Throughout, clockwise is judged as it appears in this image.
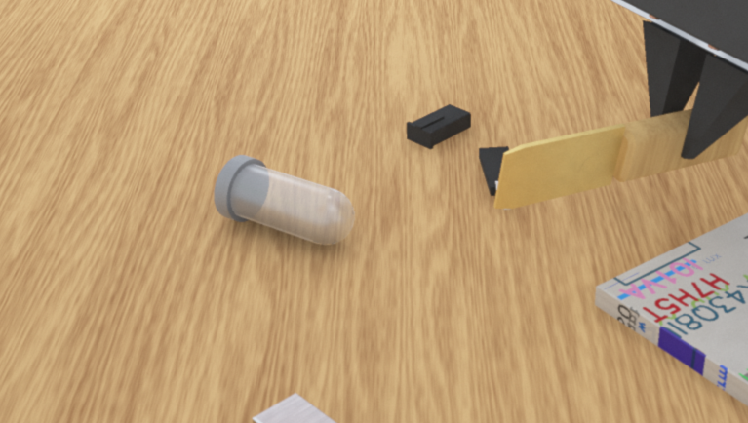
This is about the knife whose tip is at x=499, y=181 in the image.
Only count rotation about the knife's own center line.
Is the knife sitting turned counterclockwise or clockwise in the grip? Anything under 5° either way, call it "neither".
clockwise
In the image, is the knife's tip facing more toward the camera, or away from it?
toward
